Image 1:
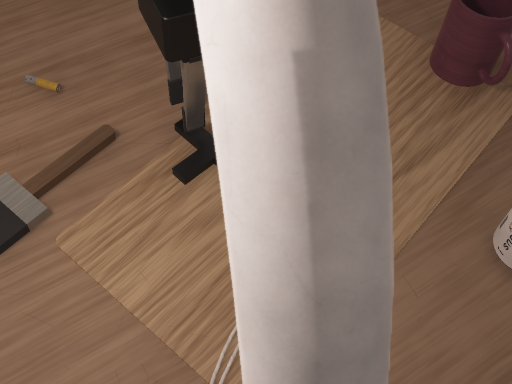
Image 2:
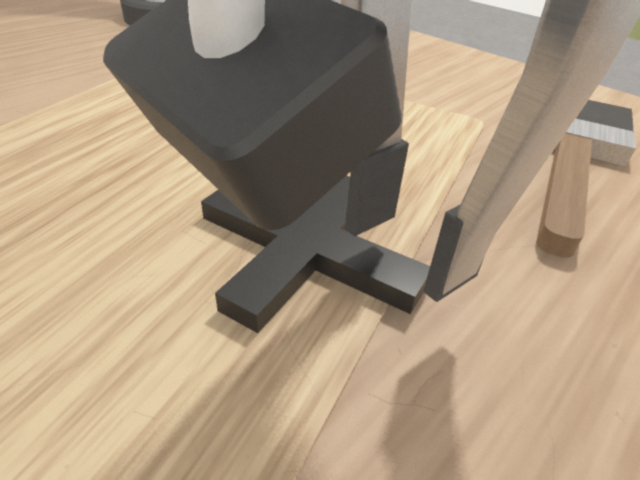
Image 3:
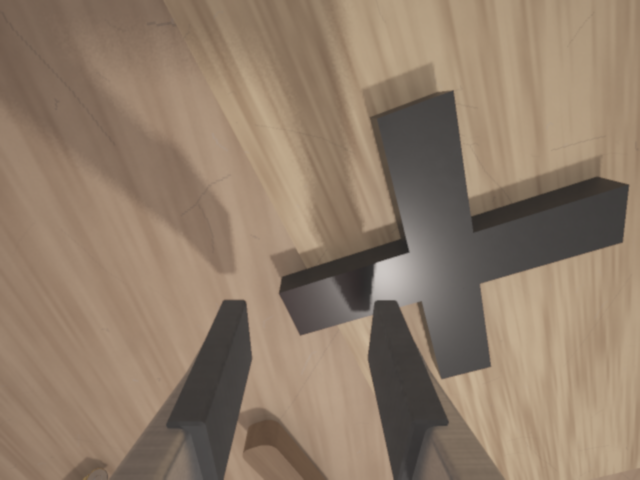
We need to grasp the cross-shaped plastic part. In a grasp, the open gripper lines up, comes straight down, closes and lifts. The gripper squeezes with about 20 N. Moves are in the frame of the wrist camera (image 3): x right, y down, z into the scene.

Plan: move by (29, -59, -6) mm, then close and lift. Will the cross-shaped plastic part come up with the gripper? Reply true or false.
true

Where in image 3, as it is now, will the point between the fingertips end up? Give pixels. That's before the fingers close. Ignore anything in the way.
(412, 133)

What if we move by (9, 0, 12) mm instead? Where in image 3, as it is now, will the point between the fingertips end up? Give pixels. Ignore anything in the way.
(337, 320)

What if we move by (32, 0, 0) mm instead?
(412, 330)
